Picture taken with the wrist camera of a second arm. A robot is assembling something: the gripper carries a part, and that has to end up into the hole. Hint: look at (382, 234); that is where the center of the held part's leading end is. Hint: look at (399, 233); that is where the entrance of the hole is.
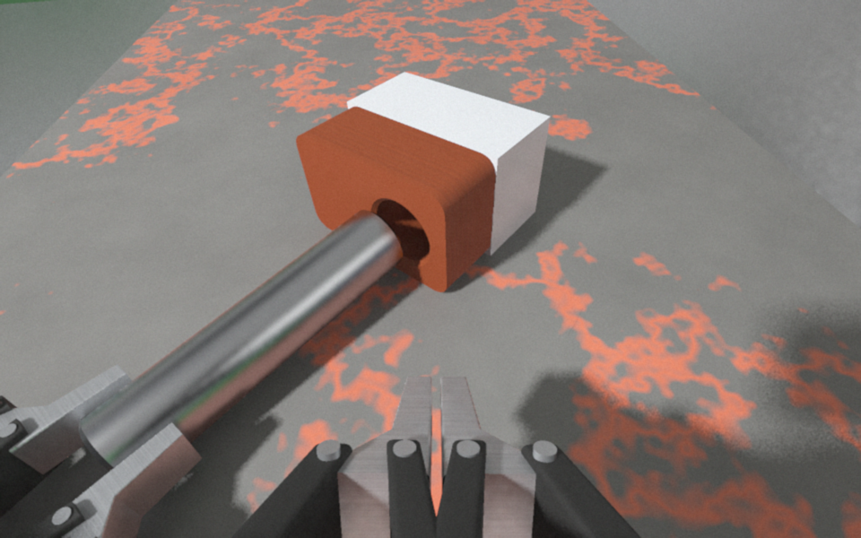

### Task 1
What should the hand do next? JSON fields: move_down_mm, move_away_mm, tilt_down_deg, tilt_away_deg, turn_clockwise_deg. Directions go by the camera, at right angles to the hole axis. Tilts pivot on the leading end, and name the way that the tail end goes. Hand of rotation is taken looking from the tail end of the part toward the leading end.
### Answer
{"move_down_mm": 4.6, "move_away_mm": -6.5, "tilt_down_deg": -1, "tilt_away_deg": -5, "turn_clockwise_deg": 0}
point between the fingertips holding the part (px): (158, 410)
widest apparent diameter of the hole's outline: 72 px
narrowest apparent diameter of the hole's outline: 37 px
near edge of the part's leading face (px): (391, 227)
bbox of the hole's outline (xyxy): [373, 202, 427, 262]
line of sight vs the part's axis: 65.5°
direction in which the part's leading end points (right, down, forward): [0.66, -0.61, 0.44]
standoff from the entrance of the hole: 4.2 mm
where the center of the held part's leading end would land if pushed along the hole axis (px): (388, 230)
